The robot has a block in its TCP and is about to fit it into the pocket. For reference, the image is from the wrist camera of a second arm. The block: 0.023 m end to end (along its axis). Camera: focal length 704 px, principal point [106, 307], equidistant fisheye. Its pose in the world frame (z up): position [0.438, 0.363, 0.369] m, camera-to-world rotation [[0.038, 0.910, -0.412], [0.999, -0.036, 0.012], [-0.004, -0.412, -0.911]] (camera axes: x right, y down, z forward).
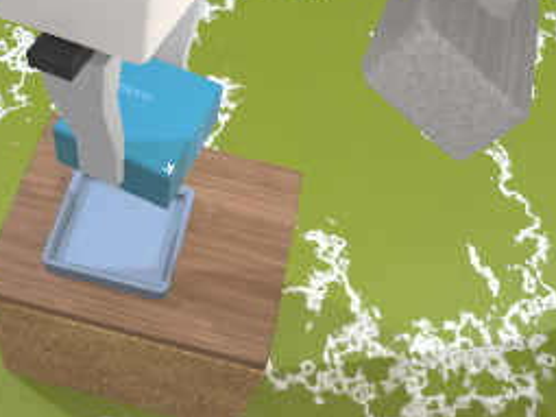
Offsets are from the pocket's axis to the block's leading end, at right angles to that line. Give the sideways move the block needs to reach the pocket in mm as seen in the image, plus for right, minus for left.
-6 mm

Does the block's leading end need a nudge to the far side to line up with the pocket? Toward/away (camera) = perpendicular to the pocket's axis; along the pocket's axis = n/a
no

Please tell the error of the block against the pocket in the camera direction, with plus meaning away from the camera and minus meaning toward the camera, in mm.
+10 mm

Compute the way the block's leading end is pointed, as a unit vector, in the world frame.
[-0.07, 0.03, -1.00]

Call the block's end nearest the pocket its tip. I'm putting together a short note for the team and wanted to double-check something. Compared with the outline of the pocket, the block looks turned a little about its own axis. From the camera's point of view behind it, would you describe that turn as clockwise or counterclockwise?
Clockwise

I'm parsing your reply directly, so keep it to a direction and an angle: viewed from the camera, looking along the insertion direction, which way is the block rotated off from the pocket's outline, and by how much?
clockwise 12°

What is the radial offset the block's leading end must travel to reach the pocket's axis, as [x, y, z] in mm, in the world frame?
[9.0, -6.9, 0.0]

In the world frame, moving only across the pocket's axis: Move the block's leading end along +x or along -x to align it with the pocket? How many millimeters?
9 mm +x

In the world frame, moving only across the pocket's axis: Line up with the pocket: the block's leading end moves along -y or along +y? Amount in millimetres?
7 mm -y

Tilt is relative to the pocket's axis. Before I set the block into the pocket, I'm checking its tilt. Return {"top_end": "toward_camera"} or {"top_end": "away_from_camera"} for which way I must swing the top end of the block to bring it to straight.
{"top_end": "away_from_camera"}

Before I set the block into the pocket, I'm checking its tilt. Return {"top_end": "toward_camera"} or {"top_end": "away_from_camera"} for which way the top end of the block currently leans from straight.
{"top_end": "toward_camera"}

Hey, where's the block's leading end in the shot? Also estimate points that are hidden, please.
[139, 141]

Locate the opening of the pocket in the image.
[120, 223]

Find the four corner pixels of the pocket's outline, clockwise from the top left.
[84, 168], [185, 192], [159, 283], [51, 255]

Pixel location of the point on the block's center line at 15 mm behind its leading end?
[139, 117]

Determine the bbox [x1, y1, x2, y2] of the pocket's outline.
[51, 168, 185, 283]

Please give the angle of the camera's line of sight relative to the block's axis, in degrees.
34

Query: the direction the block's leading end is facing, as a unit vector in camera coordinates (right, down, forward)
[0.03, 0.35, 0.94]

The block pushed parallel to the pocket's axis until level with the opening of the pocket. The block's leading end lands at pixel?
[135, 204]

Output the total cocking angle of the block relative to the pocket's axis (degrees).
4
